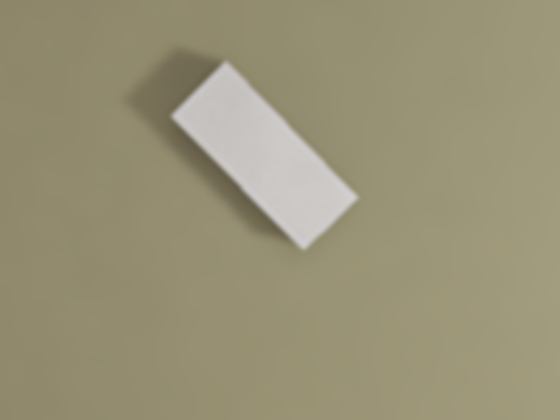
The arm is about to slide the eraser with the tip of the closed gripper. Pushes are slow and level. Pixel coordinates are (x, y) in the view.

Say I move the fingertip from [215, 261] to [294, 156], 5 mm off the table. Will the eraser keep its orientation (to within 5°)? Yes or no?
No
